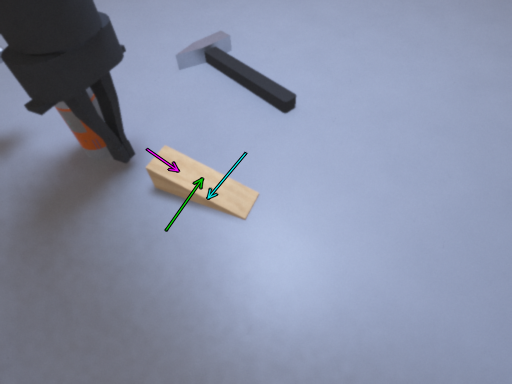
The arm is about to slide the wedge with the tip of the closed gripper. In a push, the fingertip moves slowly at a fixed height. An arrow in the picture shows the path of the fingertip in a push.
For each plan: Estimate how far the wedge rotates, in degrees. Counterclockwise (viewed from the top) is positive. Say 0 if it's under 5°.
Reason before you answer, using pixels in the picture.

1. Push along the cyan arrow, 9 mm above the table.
Center of mass: (192, 180)
Path: (245, 153) to (208, 197)
Looking along the push, its line passes 26 mm left of the center of mass.
Pushing on the left turns it clockwise.
Answer: -39
